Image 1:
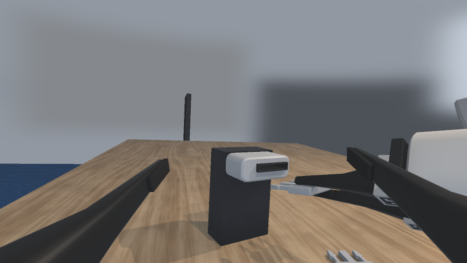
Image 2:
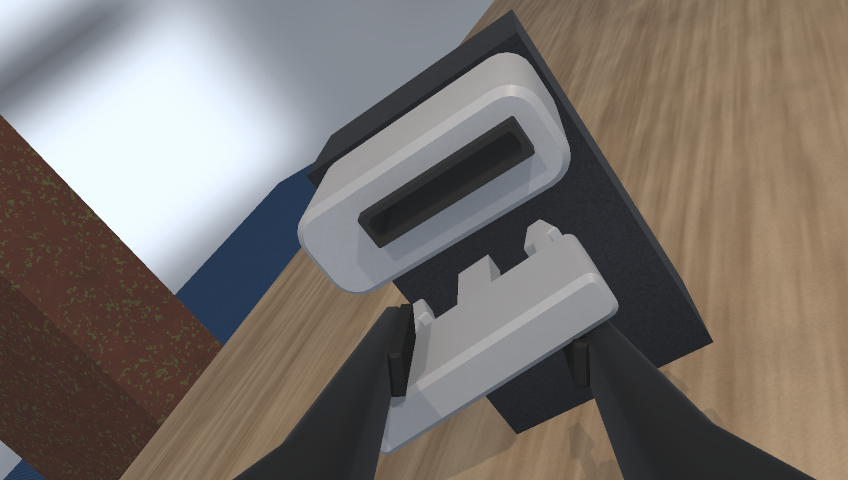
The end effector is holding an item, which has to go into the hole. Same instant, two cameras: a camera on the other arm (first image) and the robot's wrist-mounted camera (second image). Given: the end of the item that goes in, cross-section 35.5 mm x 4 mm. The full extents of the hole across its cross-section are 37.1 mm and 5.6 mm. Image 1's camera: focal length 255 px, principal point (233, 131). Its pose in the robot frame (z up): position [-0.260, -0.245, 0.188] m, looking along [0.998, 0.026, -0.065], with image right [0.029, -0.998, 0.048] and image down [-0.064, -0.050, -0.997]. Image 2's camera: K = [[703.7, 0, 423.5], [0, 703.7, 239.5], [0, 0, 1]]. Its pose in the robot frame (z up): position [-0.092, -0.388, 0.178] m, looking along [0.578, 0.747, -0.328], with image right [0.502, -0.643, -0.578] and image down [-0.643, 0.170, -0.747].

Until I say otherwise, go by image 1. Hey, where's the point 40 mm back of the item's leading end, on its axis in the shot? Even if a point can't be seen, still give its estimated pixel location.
(317, 187)
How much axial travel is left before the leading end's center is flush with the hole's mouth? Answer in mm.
14 mm
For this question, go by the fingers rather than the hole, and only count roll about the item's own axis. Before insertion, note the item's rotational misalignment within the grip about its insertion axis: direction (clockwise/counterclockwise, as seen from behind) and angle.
Counterclockwise, 31°
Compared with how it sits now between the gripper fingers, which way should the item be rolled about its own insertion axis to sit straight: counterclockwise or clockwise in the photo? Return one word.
clockwise
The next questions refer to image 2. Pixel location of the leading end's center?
(479, 271)
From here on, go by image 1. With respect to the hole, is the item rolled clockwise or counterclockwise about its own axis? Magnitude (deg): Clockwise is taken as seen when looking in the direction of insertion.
Counterclockwise, 1°
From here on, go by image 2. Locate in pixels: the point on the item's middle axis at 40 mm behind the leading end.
(483, 351)
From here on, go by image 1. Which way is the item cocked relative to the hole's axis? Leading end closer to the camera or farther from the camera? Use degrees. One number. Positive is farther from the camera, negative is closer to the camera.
-4
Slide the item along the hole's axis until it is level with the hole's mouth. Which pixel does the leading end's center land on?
(272, 180)
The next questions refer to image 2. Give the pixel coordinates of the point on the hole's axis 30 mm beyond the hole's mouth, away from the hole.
(433, 255)
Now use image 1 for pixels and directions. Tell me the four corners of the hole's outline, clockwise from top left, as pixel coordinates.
(259, 165), (287, 163), (286, 168), (259, 171)
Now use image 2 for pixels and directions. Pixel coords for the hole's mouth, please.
(443, 187)
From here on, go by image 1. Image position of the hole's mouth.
(273, 167)
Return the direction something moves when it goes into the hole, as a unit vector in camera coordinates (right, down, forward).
[-0.51, -0.08, 0.85]
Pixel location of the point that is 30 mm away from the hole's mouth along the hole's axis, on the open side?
(294, 173)
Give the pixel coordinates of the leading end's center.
(281, 184)
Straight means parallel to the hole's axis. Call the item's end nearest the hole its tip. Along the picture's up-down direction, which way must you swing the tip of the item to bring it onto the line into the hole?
Upward
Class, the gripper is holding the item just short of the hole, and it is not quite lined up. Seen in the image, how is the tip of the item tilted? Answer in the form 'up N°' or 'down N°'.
down 12°
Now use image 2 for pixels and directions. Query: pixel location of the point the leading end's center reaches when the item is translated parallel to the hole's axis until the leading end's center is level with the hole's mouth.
(479, 240)
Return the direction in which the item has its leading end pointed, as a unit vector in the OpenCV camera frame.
[0.06, -0.24, 0.97]
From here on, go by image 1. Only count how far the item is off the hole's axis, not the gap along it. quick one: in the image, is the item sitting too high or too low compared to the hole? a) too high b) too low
b
